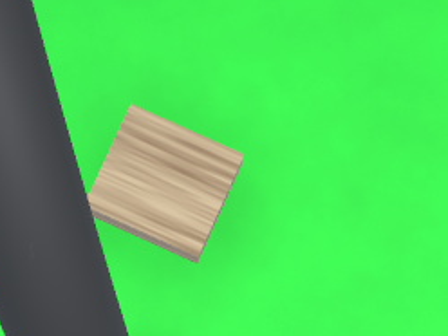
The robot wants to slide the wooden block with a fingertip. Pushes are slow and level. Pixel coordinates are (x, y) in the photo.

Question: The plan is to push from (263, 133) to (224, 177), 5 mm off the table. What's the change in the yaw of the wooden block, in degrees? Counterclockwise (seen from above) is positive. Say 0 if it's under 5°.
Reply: -13
